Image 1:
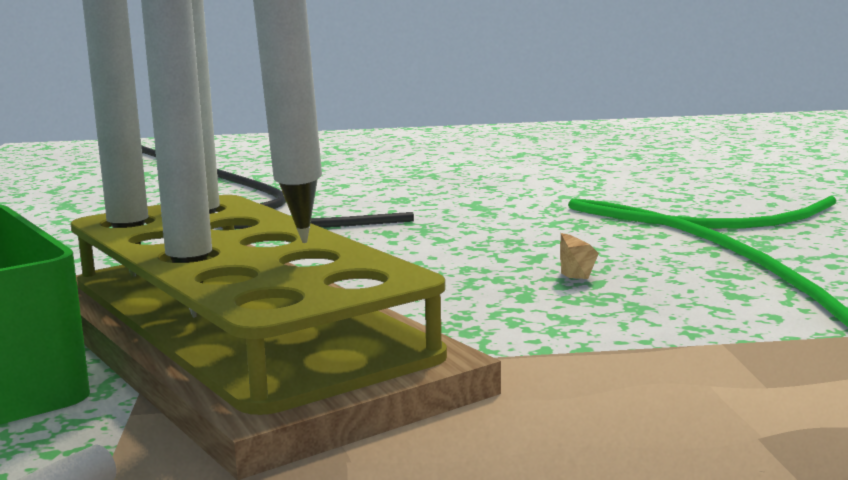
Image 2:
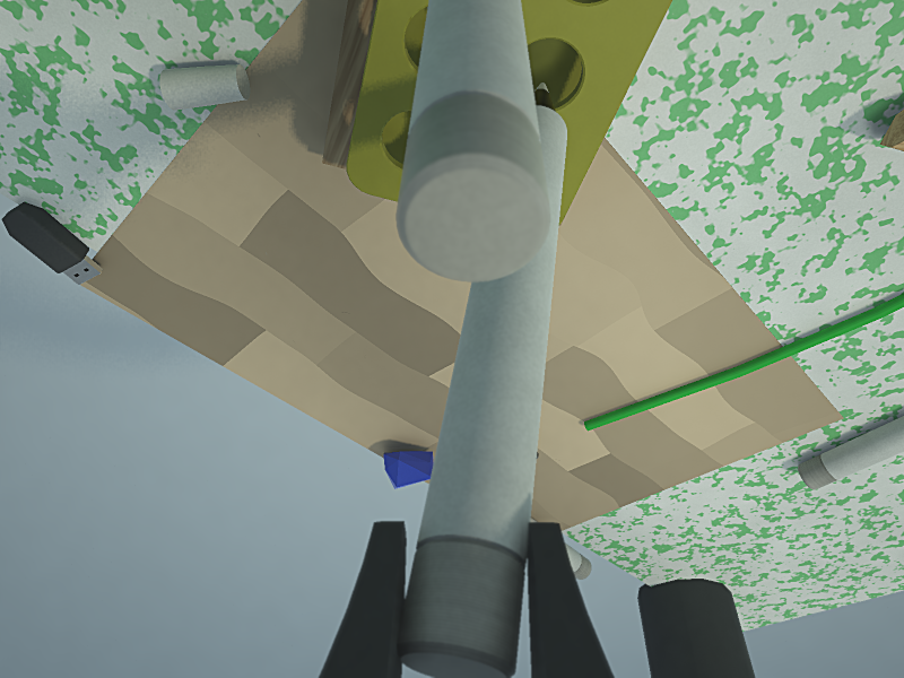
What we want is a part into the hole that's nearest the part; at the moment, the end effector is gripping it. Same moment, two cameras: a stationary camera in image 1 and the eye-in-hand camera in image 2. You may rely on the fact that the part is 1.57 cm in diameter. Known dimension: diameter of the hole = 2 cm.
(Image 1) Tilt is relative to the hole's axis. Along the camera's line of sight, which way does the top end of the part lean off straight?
Toward the camera
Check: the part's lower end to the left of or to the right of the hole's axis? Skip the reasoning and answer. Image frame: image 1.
Left
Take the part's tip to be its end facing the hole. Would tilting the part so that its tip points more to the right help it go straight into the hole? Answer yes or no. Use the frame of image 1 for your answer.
no
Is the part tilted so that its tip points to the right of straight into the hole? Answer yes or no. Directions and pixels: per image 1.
yes
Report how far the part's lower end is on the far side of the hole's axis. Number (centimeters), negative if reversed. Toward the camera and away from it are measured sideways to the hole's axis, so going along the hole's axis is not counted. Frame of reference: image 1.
-0.09
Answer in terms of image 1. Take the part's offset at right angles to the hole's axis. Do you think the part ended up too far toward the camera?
Yes
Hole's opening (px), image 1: [308, 257]
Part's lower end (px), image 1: [304, 242]
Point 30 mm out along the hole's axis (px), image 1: [303, 169]
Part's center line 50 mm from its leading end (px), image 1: [289, 96]
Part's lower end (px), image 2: [542, 85]
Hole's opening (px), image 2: [546, 76]
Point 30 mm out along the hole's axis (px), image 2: [555, 129]
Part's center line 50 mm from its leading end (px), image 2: [524, 201]
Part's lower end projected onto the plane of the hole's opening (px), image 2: [541, 76]
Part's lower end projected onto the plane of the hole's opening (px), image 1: [305, 258]
